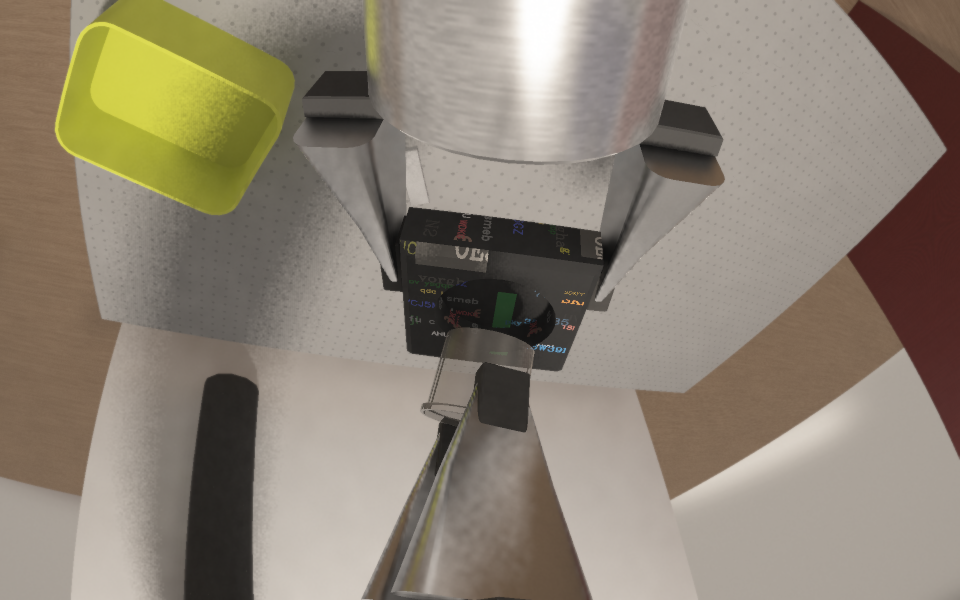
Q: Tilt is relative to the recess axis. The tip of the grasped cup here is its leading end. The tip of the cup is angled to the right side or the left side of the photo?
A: It is angled to the right side.
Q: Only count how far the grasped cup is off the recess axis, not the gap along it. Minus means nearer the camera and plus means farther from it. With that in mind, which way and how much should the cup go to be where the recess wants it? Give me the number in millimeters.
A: -4.6 mm
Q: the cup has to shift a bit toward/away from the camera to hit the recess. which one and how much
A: toward, 4.6 mm
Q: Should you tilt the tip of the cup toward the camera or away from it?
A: away
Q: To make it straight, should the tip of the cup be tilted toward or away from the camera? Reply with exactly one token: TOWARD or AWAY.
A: AWAY
